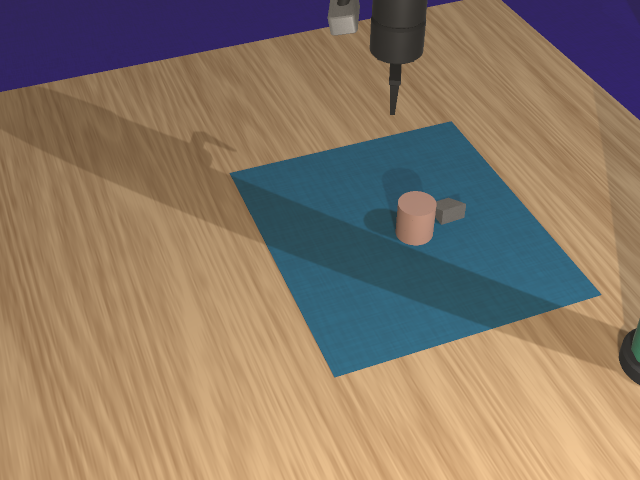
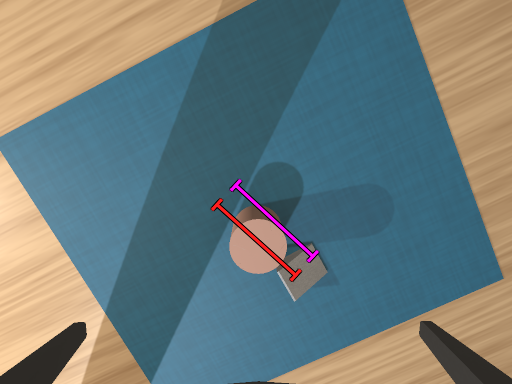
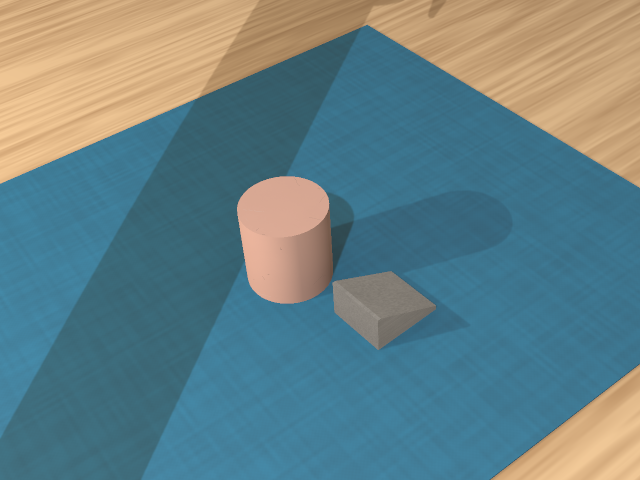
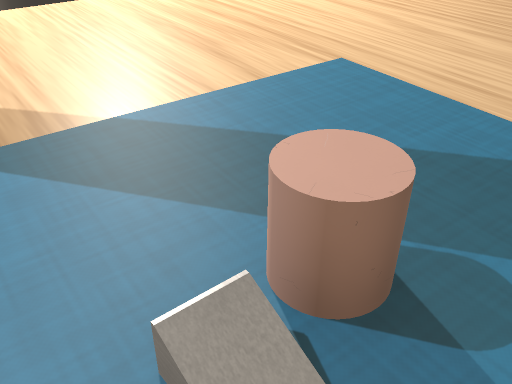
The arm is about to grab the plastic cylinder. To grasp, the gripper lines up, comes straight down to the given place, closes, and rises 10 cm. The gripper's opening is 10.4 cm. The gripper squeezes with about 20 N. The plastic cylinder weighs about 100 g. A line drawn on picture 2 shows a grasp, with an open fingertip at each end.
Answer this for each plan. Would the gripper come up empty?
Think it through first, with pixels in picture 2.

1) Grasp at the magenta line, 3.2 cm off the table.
Open fingertips: (235, 185) and (312, 256)
Way in: clear.
The fingers overlap it by 2.2 cm from their tips.
They meet a corner or a slope.
That's too steep for friction to hold.
Answer: Yes
